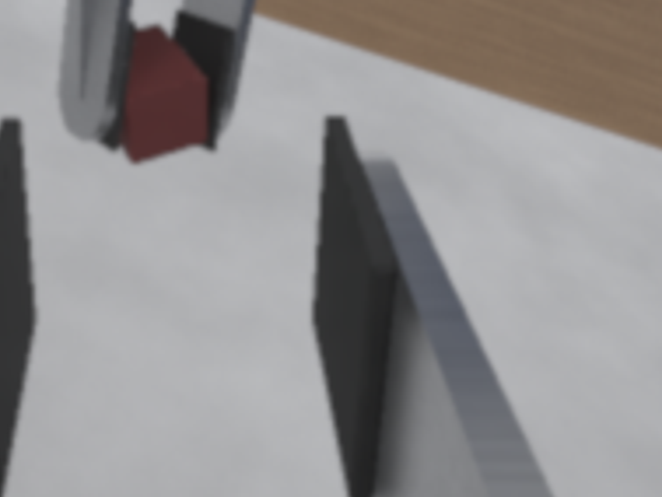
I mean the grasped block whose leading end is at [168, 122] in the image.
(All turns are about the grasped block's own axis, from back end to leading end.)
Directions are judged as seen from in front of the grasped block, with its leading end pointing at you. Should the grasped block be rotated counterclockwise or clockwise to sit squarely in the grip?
clockwise
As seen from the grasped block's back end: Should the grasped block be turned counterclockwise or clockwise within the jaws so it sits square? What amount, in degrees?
counterclockwise, 20.2 degrees
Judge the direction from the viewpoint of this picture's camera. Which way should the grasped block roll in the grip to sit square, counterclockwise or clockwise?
clockwise
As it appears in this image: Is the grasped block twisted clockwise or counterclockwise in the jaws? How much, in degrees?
counterclockwise, 20.2 degrees
